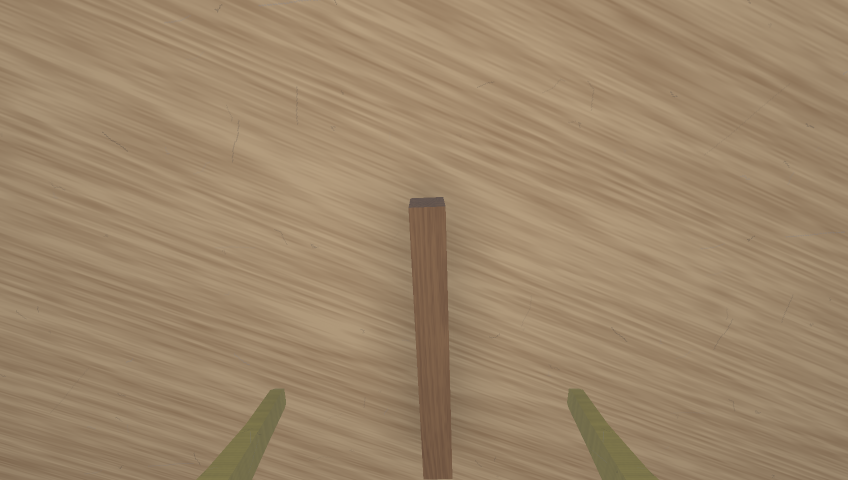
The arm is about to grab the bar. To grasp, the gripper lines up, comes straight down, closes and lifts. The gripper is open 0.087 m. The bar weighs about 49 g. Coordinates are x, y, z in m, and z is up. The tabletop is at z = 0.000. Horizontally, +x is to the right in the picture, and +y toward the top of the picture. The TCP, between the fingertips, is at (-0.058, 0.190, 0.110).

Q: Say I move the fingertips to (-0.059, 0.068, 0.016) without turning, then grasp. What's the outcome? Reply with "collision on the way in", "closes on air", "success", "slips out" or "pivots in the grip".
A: success
